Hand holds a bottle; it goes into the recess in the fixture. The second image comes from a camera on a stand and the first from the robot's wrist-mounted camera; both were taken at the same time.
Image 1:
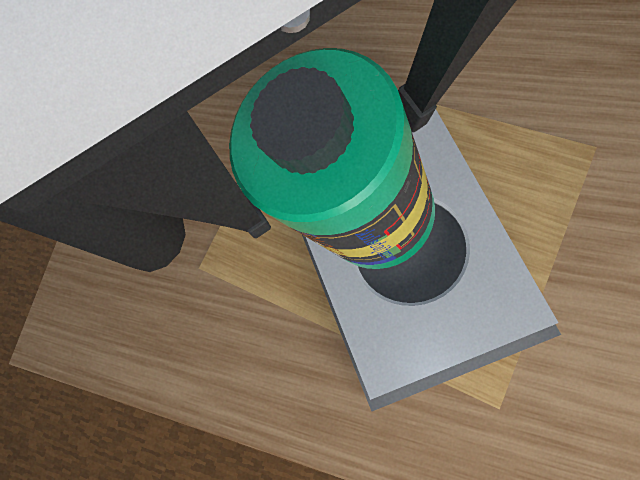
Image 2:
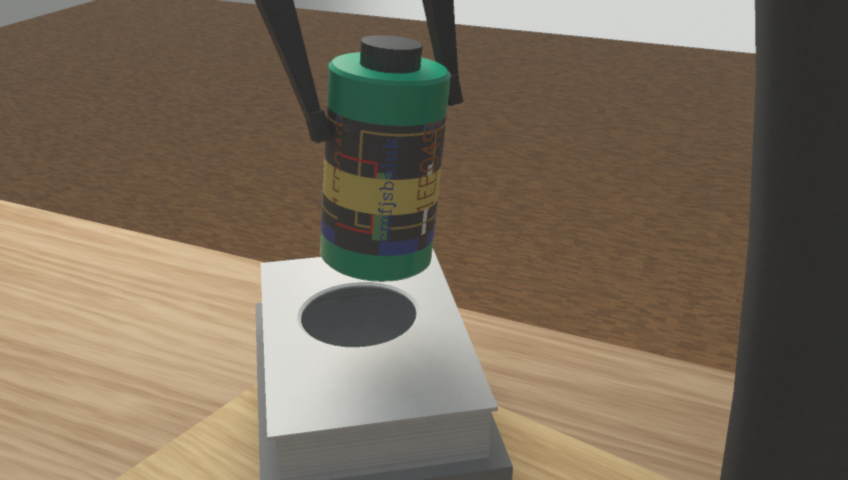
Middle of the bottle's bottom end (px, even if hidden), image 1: (377, 213)
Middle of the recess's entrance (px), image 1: (409, 247)
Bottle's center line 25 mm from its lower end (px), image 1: (367, 200)
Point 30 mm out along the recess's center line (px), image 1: (406, 234)
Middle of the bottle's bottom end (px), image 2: (375, 257)
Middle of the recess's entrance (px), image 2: (358, 312)
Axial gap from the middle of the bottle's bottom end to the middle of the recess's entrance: 43.7 mm
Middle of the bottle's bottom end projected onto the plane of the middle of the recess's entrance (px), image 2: (378, 323)
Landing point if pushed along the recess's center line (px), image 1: (385, 235)
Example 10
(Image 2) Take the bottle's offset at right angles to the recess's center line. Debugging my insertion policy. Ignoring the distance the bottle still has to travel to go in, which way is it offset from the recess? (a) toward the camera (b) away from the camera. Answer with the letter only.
a
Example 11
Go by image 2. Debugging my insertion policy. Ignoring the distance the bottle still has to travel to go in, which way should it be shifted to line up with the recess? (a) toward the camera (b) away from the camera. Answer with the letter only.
b
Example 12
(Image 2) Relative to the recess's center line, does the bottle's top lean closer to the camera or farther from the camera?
Farther
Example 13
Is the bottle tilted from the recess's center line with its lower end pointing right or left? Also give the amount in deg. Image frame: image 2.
6° left
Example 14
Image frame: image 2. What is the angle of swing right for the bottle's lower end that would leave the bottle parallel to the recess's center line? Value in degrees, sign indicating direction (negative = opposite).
6
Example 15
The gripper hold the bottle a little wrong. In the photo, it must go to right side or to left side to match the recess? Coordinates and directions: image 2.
Left side
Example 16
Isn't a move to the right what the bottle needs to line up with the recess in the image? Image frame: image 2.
No
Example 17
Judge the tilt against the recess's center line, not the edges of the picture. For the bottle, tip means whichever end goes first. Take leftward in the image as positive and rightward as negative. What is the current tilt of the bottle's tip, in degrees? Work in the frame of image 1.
-6°
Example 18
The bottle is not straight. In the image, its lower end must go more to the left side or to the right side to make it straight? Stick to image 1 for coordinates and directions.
left
